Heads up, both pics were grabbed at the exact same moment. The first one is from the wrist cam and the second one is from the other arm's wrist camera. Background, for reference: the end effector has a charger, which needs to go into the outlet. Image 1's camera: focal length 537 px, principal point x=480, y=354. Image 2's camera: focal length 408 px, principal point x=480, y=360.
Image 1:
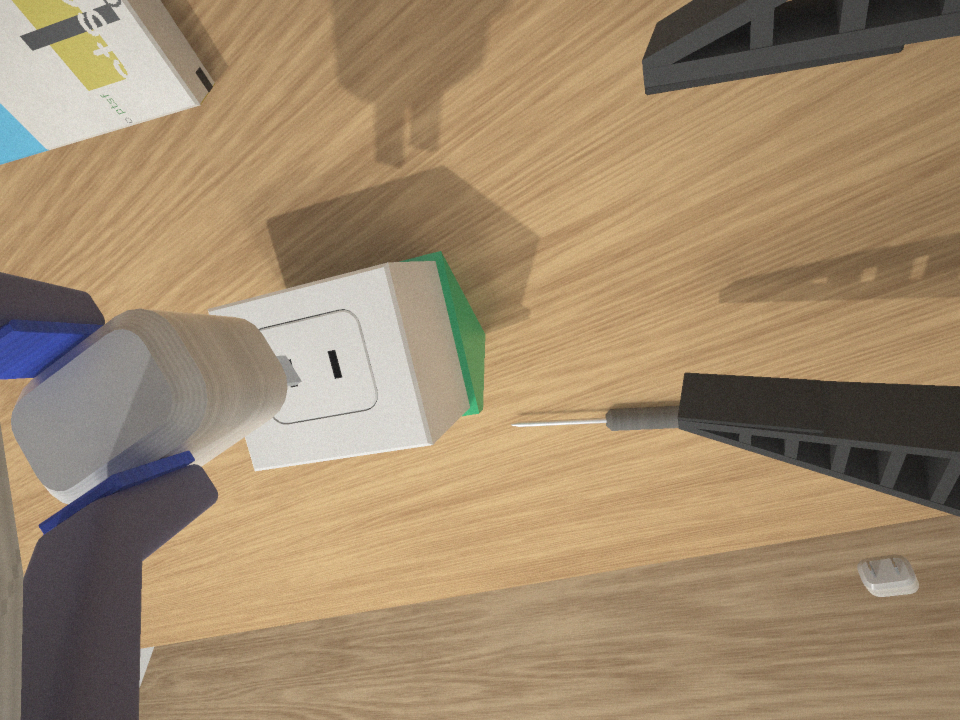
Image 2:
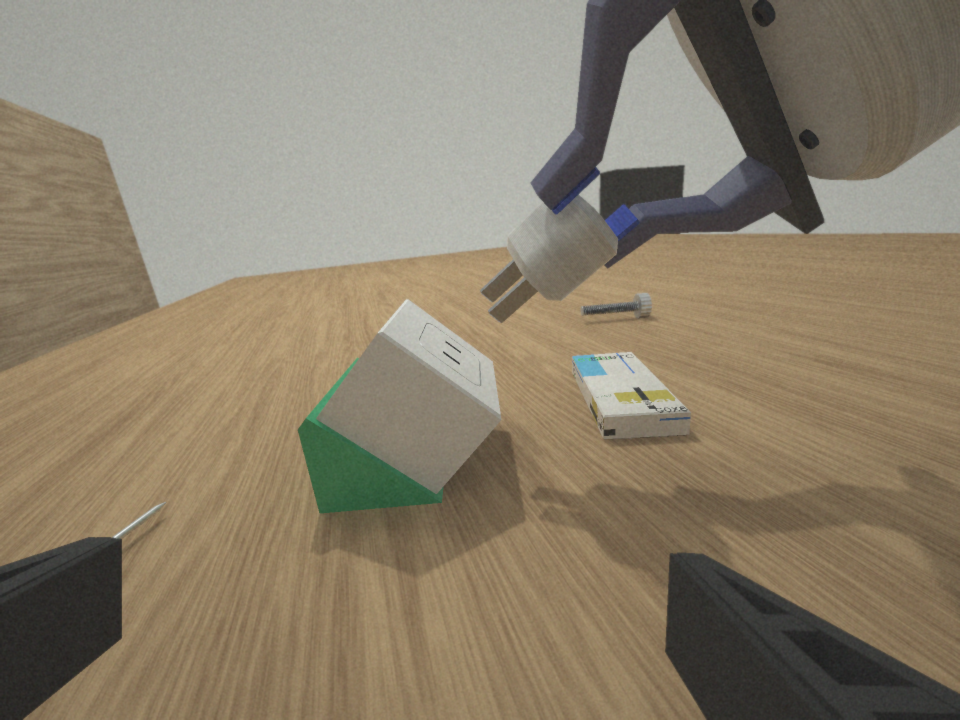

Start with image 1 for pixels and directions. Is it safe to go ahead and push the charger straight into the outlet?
Not yet. Tilt the charger's back end 7° down in the image and 8° farther from the camera, pivoting on its tip. Turn it 22° clockwise, as seen from its back end. Shift the charger 2.6 mm farther from the camera. Then slide it straight in.
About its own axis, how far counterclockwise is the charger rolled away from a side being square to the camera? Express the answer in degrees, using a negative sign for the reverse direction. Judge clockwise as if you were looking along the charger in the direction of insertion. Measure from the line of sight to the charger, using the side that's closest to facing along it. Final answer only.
25
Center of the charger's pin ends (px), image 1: x=268, y=386
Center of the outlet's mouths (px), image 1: x=312, y=368
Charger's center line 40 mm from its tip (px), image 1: x=105, y=409
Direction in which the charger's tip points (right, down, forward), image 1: [0.15, -0.02, 0.99]
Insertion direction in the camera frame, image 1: [0.25, -0.18, 0.95]
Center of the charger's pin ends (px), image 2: x=489, y=307
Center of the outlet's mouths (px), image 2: x=452, y=352
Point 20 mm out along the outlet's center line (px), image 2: x=487, y=307
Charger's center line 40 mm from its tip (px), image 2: x=586, y=218
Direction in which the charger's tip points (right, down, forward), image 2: [-0.72, 0.62, 0.33]
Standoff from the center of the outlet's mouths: 20.9 mm
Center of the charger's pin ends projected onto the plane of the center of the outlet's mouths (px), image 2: x=452, y=354
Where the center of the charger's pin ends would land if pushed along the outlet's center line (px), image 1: x=321, y=366
